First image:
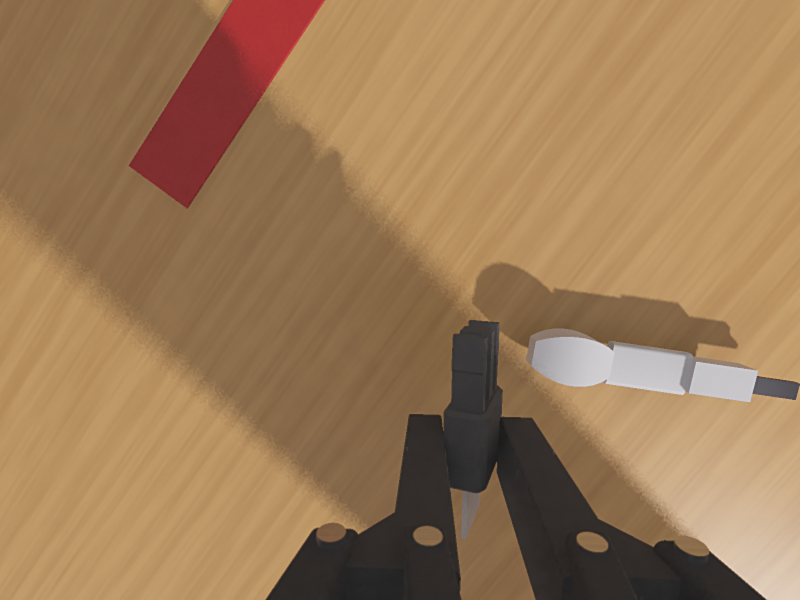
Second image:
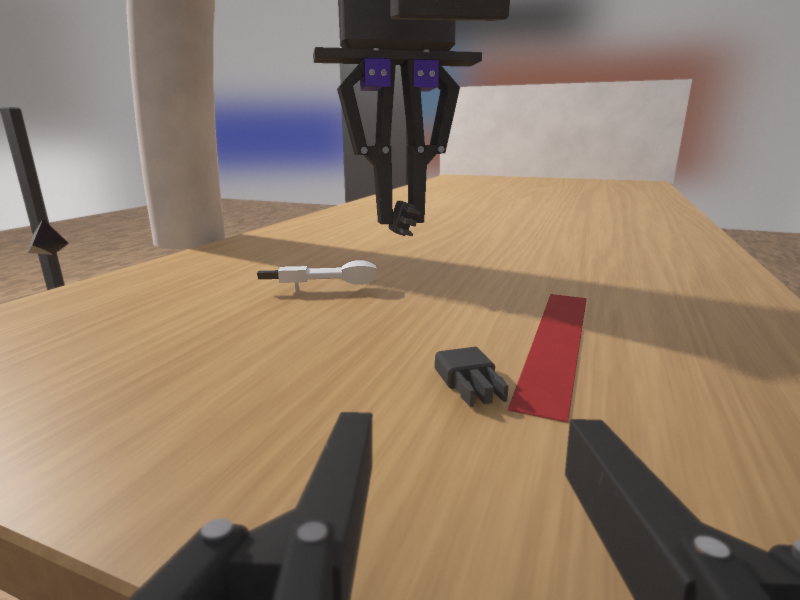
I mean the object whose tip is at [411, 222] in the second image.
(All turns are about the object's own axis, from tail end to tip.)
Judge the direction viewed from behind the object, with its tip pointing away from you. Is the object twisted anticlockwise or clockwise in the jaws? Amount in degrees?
20 deg anticlockwise
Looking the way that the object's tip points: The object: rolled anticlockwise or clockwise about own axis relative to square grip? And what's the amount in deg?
20 deg anticlockwise
